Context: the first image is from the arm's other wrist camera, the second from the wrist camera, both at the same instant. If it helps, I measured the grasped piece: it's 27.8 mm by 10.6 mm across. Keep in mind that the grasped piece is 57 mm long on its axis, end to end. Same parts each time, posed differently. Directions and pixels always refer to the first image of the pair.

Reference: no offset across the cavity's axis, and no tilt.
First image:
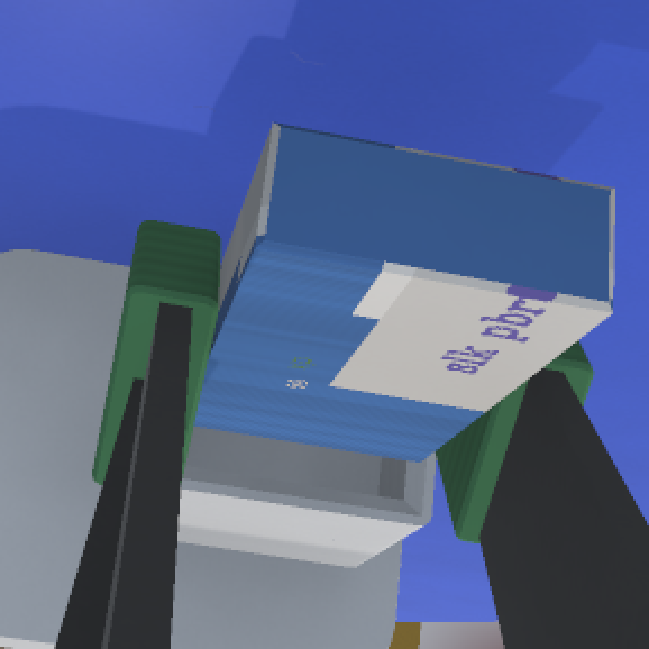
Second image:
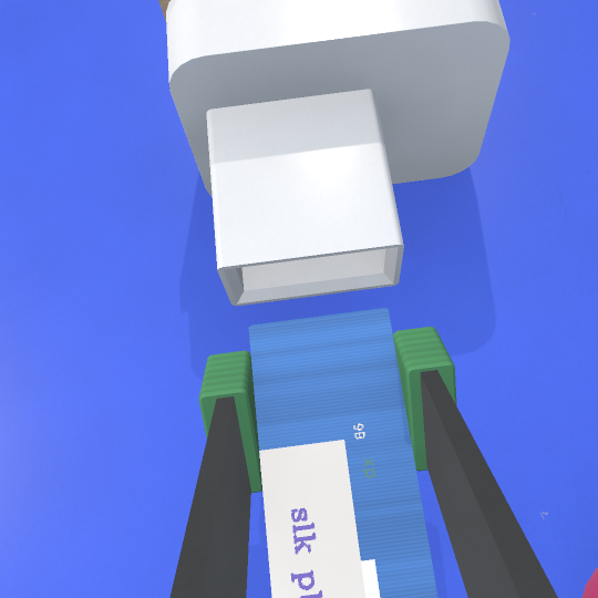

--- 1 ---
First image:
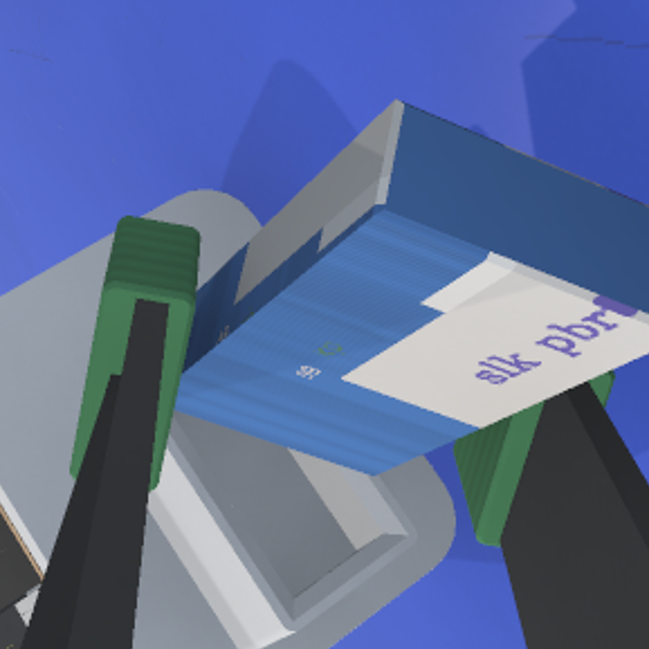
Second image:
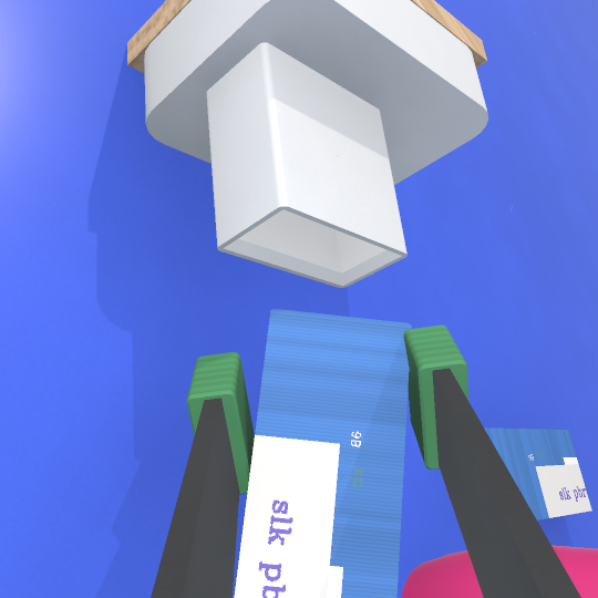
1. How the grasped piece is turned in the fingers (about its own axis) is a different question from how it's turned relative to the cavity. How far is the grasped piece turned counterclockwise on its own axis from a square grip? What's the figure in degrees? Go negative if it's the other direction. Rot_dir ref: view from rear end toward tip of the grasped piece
-5

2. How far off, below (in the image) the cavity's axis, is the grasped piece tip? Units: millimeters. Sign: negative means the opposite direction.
-4

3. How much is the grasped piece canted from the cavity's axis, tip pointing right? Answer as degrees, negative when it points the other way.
-13

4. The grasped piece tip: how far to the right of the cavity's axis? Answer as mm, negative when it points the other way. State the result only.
-2

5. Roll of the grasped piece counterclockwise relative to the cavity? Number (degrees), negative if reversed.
42

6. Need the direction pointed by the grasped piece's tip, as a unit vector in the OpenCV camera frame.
[-0.40, 0.39, 0.83]
